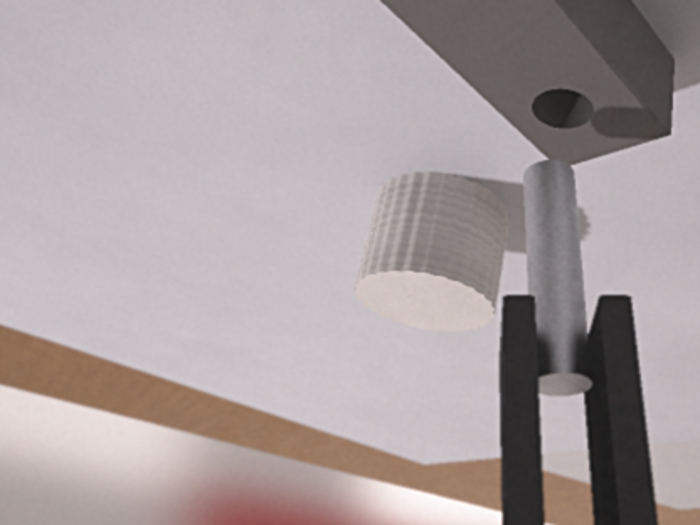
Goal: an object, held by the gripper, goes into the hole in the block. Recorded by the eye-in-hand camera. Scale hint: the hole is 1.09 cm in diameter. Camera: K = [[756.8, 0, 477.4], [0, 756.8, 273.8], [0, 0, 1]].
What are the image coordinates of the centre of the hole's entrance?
(562, 109)

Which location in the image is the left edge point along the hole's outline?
(531, 106)

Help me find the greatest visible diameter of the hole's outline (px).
62

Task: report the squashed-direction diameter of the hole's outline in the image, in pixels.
40

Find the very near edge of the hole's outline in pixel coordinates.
(565, 88)

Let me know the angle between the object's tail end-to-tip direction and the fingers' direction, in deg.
0

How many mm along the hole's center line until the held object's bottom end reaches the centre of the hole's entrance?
13 mm

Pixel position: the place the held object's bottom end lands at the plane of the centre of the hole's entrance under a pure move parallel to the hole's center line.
(556, 117)

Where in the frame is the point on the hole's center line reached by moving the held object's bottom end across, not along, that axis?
(555, 169)

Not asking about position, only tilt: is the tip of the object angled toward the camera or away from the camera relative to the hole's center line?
Away

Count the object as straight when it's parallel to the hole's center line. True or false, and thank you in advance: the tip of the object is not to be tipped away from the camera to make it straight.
True

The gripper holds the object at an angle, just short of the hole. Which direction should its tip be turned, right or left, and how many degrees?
Right, 9 degrees

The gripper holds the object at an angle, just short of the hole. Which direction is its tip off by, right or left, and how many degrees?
Left, 9 degrees

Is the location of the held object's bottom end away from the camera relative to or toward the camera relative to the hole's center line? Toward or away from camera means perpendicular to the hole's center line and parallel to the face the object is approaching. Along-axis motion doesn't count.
Away
